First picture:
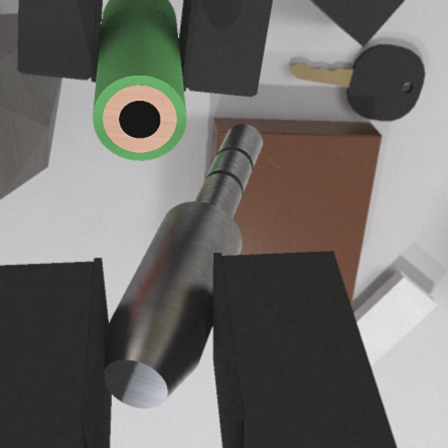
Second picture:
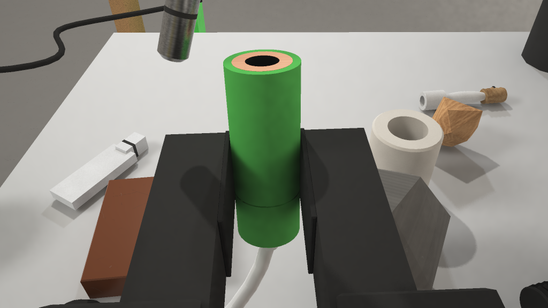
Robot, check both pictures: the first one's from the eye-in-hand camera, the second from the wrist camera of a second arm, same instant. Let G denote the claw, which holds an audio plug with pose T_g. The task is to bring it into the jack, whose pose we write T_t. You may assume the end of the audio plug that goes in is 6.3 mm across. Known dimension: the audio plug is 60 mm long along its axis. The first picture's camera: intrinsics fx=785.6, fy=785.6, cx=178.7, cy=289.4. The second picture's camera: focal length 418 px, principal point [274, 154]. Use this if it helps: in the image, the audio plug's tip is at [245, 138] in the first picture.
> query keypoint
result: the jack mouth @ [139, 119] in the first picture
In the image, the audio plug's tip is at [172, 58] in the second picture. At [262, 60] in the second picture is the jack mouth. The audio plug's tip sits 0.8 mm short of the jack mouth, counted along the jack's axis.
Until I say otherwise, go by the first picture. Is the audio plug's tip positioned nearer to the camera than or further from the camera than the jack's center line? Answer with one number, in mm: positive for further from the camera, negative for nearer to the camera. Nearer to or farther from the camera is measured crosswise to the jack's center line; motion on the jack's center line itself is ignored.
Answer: 5.5
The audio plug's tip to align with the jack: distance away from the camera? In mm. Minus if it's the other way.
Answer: -5.5
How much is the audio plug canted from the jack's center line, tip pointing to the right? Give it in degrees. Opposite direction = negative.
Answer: 18
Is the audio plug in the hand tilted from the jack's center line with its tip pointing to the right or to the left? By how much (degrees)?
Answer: right, 18°
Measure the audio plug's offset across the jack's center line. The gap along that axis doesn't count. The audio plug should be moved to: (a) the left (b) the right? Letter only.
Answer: a
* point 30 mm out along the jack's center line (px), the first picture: [140, 220]
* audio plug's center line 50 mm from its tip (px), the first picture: [160, 328]
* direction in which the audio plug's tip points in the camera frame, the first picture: [0.27, -0.61, 0.74]
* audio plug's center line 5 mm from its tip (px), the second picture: [176, 34]
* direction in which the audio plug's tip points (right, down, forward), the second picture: [-0.28, 0.85, 0.44]
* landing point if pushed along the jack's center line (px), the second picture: [172, 62]
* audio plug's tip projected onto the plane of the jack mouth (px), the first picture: [244, 135]
